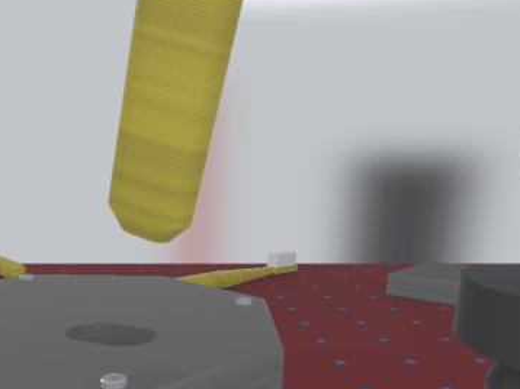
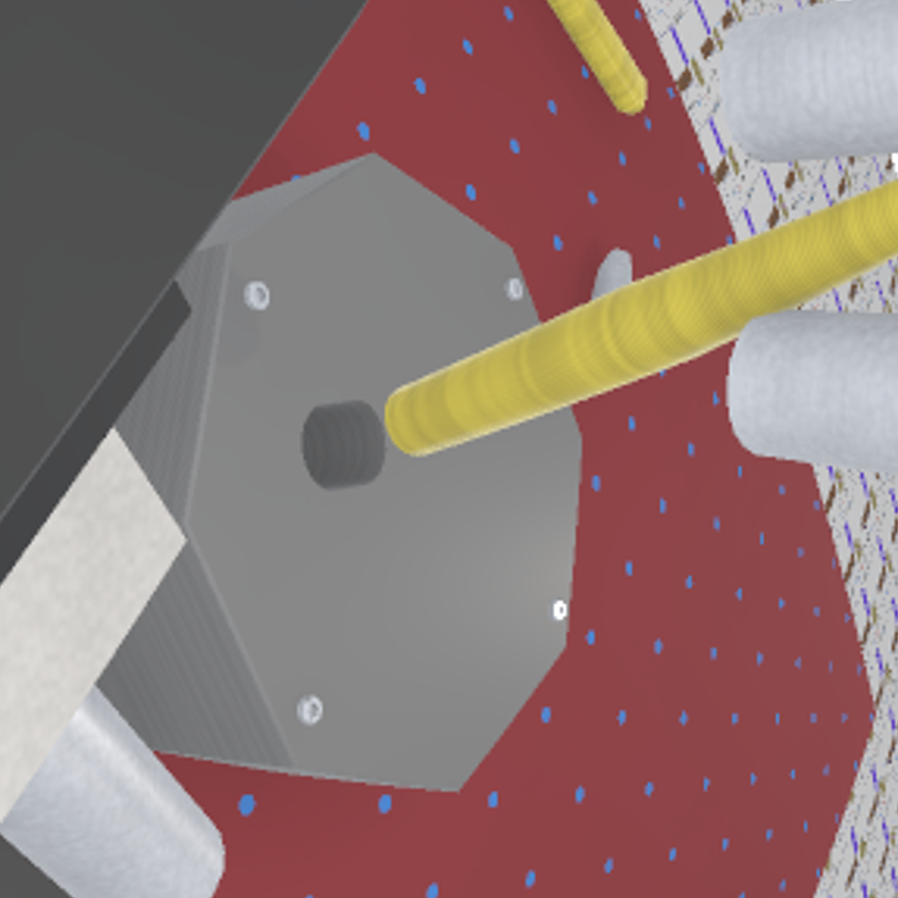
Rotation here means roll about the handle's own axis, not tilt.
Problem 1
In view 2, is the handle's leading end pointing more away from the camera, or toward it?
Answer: Away

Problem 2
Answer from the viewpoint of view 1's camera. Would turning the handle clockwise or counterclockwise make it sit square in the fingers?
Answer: Clockwise

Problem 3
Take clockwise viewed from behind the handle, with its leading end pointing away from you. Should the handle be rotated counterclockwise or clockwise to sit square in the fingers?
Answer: Clockwise
